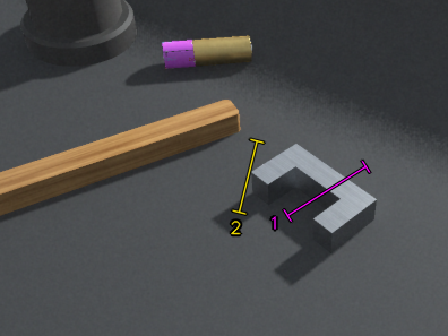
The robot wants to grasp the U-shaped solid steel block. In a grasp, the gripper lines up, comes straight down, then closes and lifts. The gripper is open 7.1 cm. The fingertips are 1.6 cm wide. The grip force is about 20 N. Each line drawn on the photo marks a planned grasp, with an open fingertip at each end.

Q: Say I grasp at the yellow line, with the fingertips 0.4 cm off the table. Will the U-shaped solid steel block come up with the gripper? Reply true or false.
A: false
